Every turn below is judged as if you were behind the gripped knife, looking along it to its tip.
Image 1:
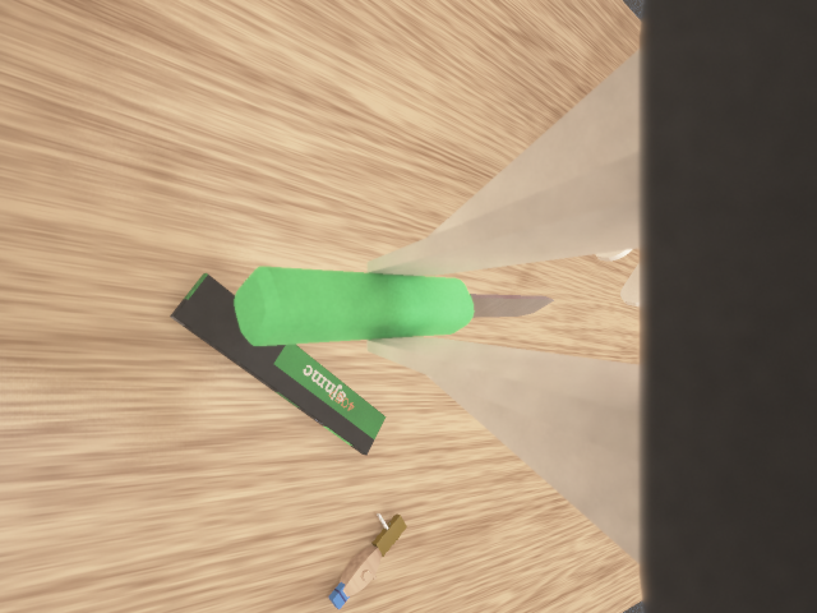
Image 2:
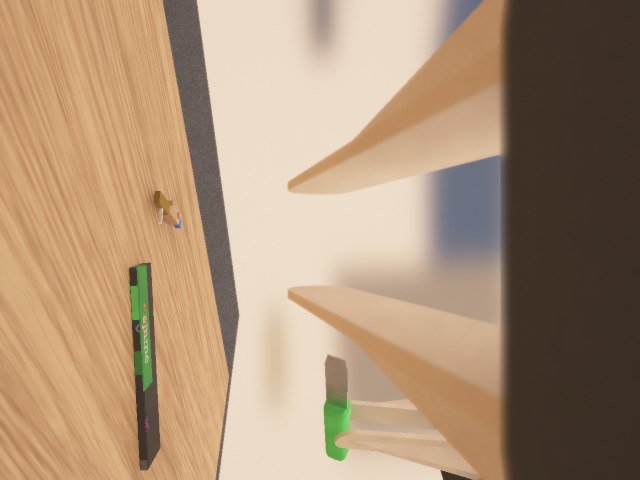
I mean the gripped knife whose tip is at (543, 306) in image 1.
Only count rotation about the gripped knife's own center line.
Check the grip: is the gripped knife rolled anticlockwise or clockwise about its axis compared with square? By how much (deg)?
28 degrees anticlockwise
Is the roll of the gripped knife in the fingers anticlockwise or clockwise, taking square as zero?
Anticlockwise
